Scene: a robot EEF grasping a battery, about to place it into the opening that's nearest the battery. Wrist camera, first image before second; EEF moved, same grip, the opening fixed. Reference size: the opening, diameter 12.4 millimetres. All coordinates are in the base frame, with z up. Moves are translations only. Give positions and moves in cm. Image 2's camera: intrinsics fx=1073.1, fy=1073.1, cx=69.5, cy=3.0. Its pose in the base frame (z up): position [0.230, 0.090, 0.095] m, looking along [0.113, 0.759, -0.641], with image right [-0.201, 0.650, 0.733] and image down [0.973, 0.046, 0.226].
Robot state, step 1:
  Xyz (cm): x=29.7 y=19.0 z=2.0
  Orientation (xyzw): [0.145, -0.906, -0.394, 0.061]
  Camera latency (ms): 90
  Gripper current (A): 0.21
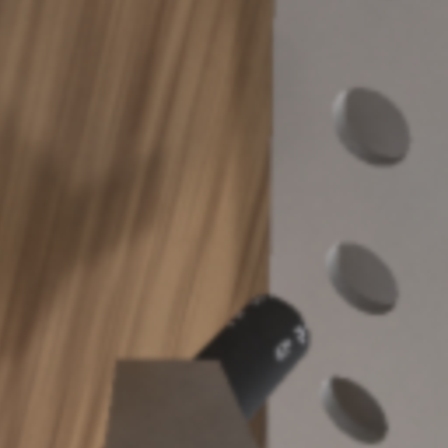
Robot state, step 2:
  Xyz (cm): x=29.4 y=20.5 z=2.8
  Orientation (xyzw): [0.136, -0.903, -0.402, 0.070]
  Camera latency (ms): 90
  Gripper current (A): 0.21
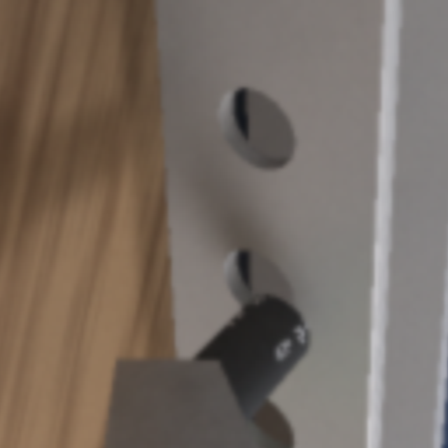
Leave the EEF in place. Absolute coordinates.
x=29.4 y=20.5 z=2.8
